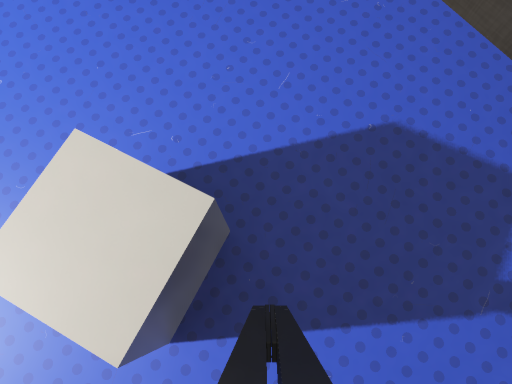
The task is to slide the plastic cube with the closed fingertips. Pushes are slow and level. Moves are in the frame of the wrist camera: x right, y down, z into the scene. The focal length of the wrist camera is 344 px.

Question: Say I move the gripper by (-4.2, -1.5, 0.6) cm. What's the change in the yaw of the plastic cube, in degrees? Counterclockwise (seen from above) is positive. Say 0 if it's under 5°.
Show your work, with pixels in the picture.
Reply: The push goes from (269, 312) to (162, 268).
In the picture, it goes mostly left.
The center of mass is at (127, 248). Projected to the push's height, it's at (119, 245).
The push's line passes through the center of mass.
Pushing left, through the center of mass, slides it with almost no turn.
Answer: 0
